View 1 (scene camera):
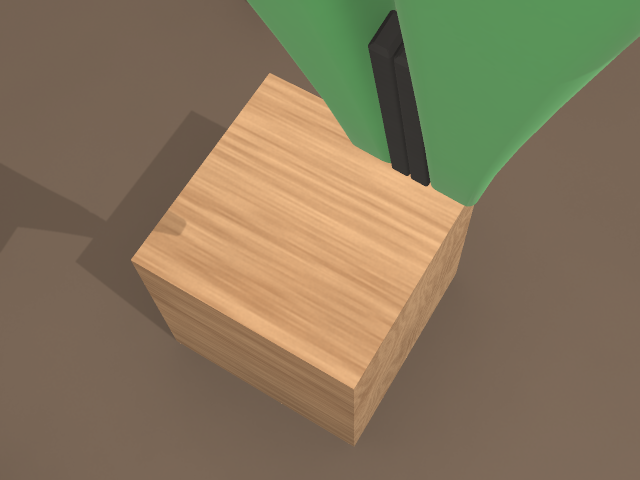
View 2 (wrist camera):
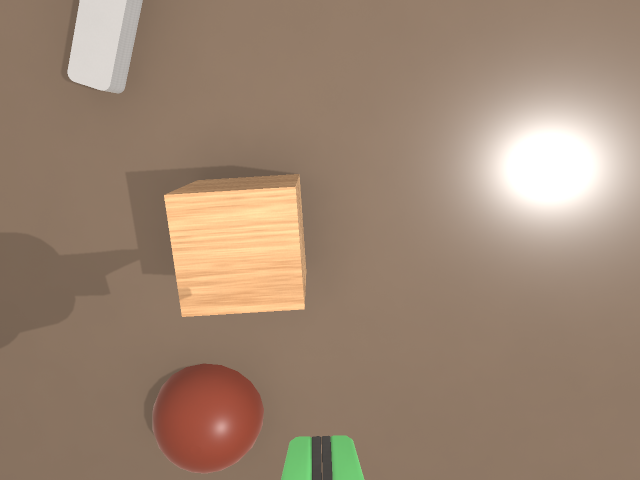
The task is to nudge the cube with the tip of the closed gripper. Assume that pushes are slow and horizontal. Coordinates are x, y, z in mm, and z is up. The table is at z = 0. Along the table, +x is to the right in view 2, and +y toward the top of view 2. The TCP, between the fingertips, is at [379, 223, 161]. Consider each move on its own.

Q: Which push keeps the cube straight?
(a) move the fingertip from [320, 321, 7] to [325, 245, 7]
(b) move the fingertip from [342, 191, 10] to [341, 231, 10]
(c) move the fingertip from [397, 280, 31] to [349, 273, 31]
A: (b)
